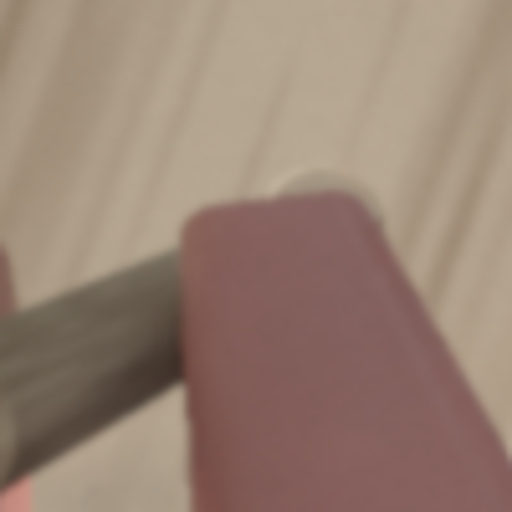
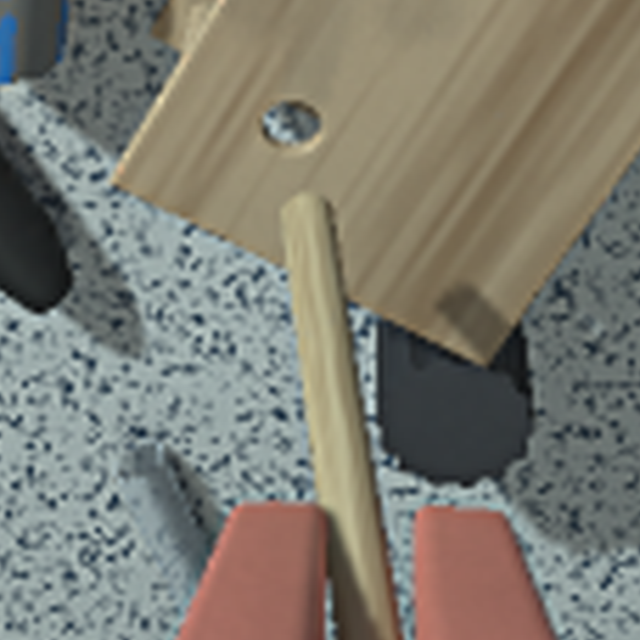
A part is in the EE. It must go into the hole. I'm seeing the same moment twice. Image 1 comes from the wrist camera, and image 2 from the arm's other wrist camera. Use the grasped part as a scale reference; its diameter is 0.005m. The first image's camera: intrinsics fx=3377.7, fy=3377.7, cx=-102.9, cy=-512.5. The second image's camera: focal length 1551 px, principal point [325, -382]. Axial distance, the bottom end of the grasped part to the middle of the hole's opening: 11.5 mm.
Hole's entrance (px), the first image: [321, 230]
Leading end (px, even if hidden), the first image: [281, 261]
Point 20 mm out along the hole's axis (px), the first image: [333, 328]
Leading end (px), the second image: [306, 211]
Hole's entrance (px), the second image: [292, 127]
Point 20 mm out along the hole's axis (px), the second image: [279, 260]
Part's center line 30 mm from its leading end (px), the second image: [349, 507]
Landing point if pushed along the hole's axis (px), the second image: [312, 139]
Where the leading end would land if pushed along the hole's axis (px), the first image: [278, 209]
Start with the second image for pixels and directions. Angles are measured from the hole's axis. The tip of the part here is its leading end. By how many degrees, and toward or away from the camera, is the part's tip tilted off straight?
9 degrees, toward the camera.
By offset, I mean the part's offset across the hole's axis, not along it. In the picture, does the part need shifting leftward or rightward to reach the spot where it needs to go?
It needs shifting leftward.
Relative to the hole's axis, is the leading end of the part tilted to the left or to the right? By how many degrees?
Left, 10 degrees
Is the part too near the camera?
No
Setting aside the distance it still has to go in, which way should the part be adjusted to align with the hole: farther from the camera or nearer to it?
Nearer
